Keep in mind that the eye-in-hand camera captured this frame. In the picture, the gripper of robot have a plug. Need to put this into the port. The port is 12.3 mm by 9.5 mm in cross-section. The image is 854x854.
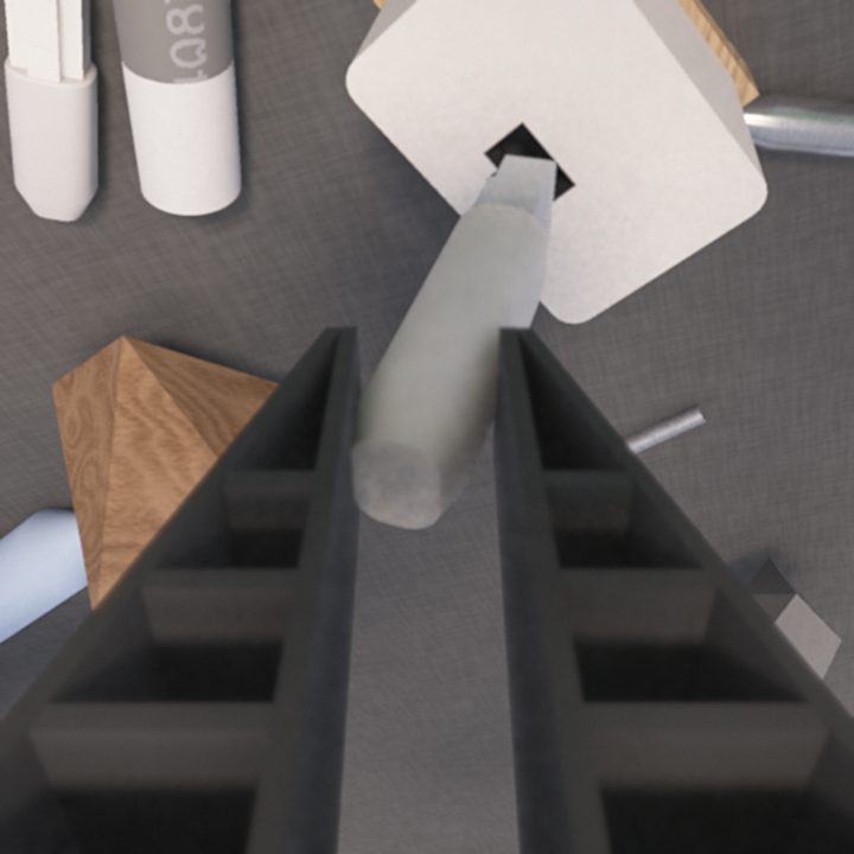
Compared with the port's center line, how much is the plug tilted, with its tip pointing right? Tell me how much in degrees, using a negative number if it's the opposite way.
+9.7
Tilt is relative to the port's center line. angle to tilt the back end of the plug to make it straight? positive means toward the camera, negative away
+2.7°
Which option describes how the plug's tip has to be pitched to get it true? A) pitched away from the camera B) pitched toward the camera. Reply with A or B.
A
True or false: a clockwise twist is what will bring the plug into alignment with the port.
False
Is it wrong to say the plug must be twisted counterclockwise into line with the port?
No
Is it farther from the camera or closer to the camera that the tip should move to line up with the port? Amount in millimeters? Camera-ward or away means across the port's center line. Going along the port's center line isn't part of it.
Farther, 1 mm
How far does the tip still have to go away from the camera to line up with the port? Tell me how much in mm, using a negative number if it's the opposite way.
+1
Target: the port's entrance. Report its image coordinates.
(530, 169)
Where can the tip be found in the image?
(528, 197)
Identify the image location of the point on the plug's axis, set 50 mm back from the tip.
(415, 441)
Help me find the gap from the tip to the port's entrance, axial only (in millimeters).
11 mm
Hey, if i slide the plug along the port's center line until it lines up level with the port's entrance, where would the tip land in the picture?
(532, 163)
